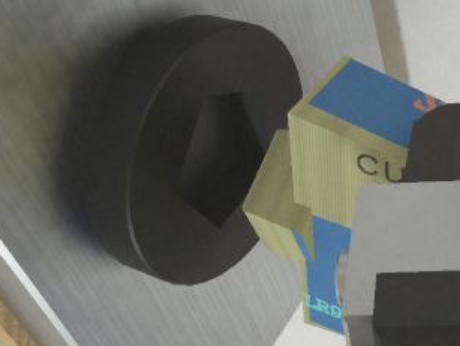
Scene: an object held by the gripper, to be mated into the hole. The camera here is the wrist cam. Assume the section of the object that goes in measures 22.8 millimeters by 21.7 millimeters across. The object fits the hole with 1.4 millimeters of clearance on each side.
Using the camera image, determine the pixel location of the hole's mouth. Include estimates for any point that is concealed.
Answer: (228, 154)

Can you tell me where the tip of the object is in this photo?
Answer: (281, 180)

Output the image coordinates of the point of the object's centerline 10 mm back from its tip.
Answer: (332, 200)

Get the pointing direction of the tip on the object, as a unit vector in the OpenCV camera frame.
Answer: [-0.89, -0.27, 0.35]

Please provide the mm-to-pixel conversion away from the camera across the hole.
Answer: 3.4

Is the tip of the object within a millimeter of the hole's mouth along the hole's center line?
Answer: no

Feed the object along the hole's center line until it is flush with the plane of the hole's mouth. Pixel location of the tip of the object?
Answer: (233, 165)

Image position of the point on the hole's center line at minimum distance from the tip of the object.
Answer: (277, 168)

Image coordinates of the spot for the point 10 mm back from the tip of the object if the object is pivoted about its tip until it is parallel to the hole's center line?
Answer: (330, 195)

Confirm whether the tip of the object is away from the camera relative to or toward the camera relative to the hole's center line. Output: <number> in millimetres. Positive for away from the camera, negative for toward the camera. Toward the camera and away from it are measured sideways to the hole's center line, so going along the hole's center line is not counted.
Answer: 2

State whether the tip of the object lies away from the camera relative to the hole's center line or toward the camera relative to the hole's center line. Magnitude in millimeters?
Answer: away, 2 mm

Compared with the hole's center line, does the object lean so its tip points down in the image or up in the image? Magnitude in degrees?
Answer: up, 4 degrees

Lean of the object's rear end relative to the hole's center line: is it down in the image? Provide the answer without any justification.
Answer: yes

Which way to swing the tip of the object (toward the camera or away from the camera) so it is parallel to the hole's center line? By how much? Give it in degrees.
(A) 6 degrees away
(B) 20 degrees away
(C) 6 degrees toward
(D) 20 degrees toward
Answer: A

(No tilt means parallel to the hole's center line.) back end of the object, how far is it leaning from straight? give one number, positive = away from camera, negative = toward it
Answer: +6°

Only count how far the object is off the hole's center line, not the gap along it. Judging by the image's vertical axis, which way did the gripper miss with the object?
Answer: Down

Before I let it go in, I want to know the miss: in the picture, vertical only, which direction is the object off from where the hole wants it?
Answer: Down

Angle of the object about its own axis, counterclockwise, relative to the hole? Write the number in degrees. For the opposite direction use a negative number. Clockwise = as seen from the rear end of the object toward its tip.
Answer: -8

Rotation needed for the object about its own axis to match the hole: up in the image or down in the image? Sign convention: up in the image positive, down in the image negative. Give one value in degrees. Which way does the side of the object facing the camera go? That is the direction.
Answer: -8
